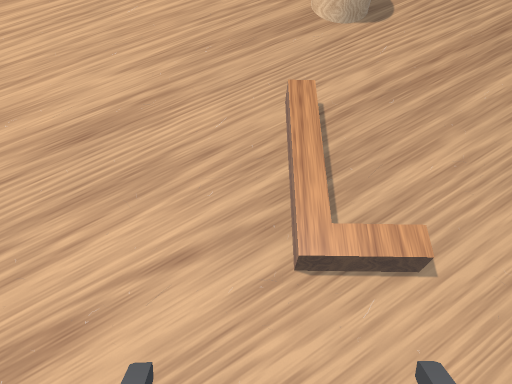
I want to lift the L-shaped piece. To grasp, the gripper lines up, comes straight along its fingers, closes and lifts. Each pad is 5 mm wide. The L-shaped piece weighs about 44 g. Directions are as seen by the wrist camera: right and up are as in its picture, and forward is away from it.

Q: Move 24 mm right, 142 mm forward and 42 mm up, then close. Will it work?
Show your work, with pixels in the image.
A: Open fingertips: (257, 188) and (358, 189)
Their height above the table: 14 mm
Way in: clear.
The fingers overlap it by 14 mm from their tips.
Width at the pads: 18 mm
Once gripped, the pads press on it head-on.
Weight: about 44 g
Center of mass: (323, 186)
The pads can hold that.
Answer: Yes

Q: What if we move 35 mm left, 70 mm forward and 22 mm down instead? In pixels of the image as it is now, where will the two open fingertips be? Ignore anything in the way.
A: (111, 345) and (259, 345)

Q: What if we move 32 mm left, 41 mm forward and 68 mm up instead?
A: (87, 106) and (269, 108)

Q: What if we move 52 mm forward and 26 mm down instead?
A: (191, 375) and (357, 374)

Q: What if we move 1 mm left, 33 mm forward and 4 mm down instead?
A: (177, 335) and (369, 335)
